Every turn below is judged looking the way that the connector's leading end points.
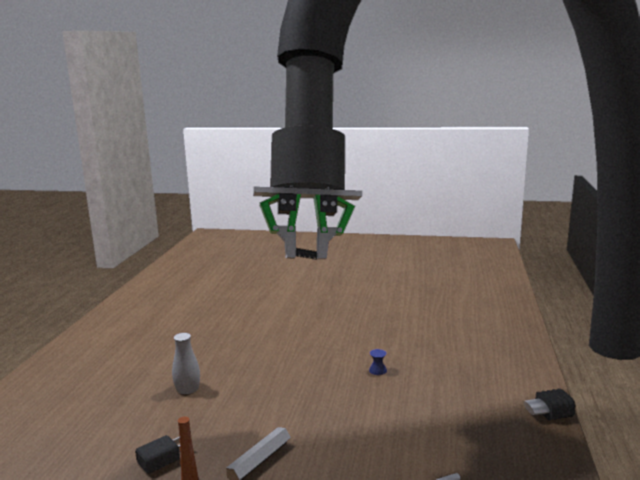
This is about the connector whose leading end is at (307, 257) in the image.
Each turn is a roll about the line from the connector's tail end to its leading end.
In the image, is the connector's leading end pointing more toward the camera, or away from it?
toward
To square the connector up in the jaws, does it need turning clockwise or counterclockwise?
clockwise
